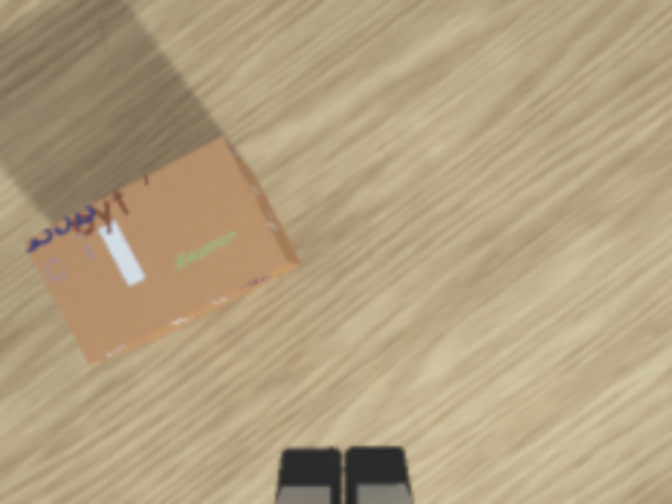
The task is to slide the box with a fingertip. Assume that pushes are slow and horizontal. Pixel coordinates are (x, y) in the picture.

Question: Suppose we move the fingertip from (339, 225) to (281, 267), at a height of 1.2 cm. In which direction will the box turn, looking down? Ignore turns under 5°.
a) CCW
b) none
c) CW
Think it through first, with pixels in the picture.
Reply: In the picture, it goes mostly left.
The center of mass is at (183, 255). Projected to the push's height, it's at (200, 256).
The push's line passes below the center of mass.
Pushing left, below the center of mass, turns it clockwise.
Answer: c
